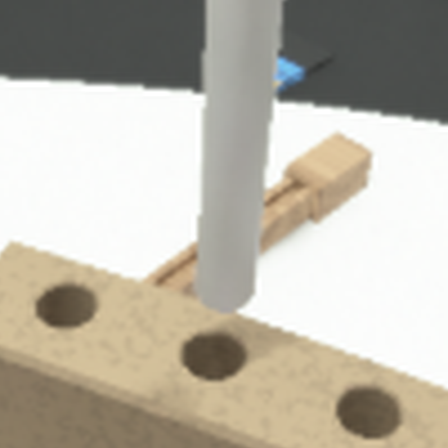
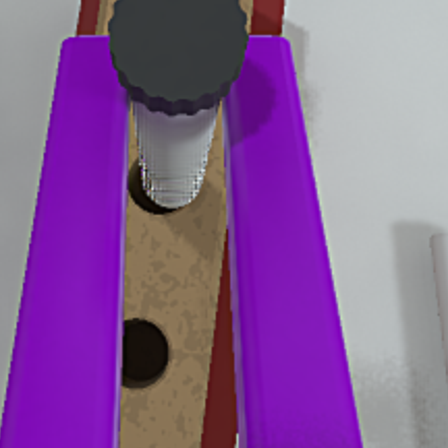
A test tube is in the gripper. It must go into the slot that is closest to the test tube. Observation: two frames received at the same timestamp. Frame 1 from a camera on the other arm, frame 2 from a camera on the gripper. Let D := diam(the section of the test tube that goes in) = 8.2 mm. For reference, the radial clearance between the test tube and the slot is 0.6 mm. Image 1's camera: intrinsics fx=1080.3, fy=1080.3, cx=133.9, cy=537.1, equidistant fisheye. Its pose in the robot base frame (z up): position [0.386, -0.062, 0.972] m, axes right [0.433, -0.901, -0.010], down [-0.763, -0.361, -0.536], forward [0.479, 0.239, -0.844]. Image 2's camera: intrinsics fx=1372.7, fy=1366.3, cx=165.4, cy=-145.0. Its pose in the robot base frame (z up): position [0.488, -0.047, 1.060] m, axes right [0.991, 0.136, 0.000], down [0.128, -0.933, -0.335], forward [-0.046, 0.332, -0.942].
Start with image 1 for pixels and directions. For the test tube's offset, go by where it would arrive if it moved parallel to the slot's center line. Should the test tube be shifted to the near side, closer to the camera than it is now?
Yes

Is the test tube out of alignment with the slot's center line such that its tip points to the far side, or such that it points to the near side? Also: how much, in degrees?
0°

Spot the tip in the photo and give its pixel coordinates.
(224, 294)

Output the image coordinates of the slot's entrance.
(213, 354)

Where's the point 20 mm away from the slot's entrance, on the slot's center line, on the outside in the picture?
(220, 251)

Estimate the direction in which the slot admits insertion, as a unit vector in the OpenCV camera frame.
[0.01, 0.54, 0.84]

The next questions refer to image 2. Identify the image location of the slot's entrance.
(159, 181)

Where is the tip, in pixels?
(172, 177)

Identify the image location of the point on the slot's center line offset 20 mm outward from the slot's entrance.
(158, 164)

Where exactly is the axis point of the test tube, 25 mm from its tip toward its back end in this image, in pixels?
(173, 154)

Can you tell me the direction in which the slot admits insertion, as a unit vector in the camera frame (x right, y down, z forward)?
[0.00, 0.34, 0.94]

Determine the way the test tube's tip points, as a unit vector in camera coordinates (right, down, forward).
[0.00, 0.34, 0.94]

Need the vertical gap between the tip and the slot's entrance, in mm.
10.6

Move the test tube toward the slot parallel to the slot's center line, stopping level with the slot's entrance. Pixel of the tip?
(172, 185)

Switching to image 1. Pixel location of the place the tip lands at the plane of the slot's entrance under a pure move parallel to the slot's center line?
(220, 346)
